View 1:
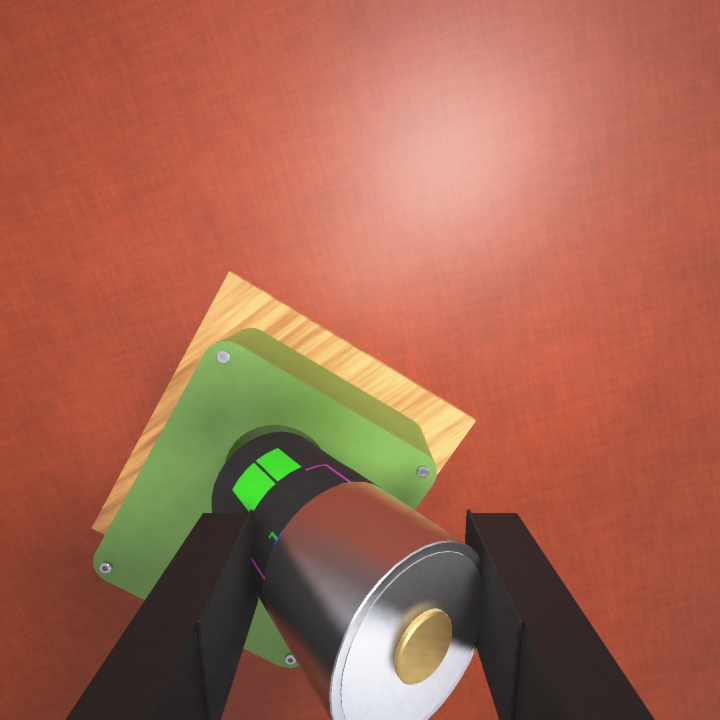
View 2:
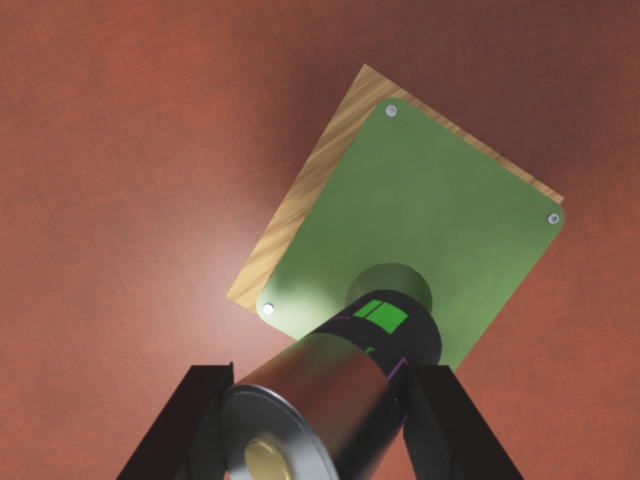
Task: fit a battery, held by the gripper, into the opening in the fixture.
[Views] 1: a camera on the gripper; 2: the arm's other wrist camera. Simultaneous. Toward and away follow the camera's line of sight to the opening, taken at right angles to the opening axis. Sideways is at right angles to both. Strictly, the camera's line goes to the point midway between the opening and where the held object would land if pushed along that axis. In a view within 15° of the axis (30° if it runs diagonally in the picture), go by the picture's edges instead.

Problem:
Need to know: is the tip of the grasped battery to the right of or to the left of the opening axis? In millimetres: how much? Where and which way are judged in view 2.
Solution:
left, 3.8 mm
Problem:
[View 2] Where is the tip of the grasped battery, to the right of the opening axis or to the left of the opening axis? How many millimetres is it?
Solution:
left, 3.8 mm
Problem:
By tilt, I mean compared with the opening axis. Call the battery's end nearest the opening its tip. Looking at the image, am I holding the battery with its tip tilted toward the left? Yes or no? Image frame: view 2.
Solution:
No
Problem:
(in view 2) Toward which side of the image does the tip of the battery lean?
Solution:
Right
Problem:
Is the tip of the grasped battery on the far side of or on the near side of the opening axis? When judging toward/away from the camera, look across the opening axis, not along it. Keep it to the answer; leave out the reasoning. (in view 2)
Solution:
far side
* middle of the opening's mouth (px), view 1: [277, 474]
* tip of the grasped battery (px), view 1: [271, 488]
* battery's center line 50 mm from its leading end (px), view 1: [379, 600]
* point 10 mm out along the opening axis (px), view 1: [270, 491]
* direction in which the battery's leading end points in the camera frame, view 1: [-0.56, -0.14, 0.82]
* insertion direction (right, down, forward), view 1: [0.00, -0.21, 0.98]
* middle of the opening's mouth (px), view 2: [388, 305]
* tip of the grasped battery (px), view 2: [392, 335]
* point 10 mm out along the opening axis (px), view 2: [394, 315]
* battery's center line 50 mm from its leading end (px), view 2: [303, 429]
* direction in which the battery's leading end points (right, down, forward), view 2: [0.56, -0.18, 0.81]
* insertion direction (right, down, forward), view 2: [0.00, -0.18, 0.98]
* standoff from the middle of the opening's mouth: 16.5 mm
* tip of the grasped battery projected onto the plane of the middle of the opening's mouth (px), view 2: [383, 316]
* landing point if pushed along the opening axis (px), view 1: [282, 461]
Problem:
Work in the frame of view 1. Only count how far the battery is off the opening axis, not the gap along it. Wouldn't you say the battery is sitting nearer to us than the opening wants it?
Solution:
Yes
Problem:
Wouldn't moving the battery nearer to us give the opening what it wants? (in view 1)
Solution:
No
